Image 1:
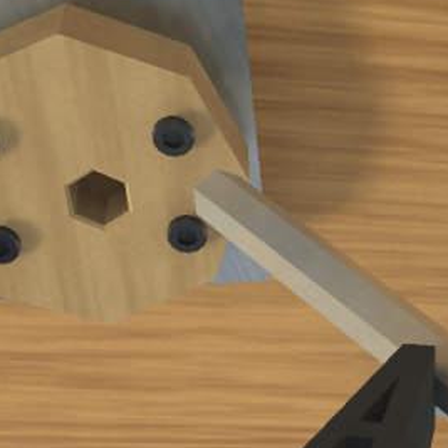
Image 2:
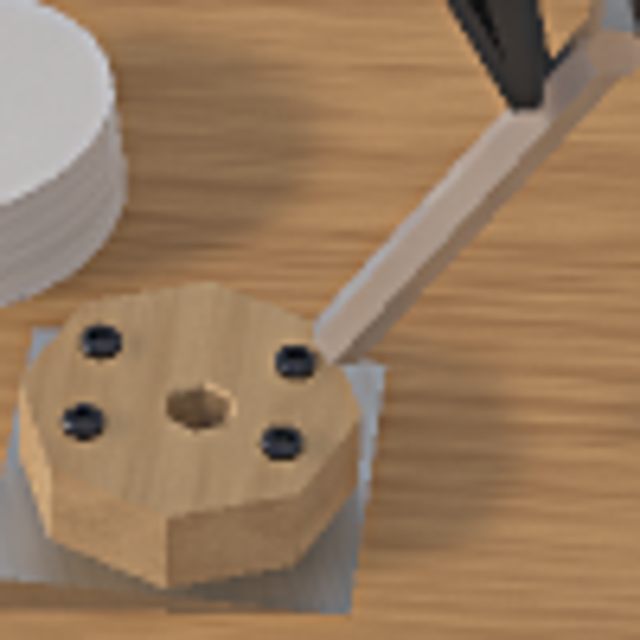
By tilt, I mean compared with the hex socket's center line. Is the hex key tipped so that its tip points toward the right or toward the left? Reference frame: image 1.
Its tip points toward the left.

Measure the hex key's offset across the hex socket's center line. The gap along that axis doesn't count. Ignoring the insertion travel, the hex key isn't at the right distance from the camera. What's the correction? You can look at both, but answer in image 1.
Move it farther from the camera.

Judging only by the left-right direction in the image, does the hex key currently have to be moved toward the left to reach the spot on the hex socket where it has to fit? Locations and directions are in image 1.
Yes

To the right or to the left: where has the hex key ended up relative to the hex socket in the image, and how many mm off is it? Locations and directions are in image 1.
To the right, 15.5 mm
